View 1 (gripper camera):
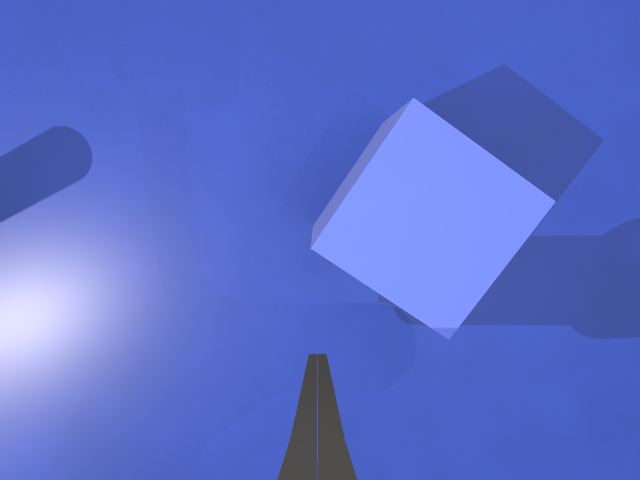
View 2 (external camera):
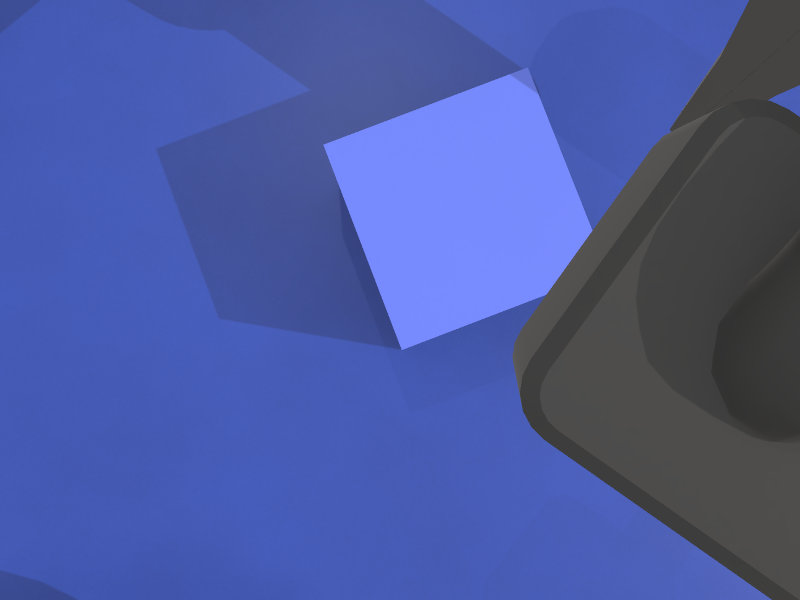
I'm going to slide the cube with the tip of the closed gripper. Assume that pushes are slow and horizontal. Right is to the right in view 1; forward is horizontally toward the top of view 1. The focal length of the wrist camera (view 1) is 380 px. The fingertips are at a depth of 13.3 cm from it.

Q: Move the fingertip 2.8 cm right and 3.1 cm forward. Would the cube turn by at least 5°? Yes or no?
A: Yes
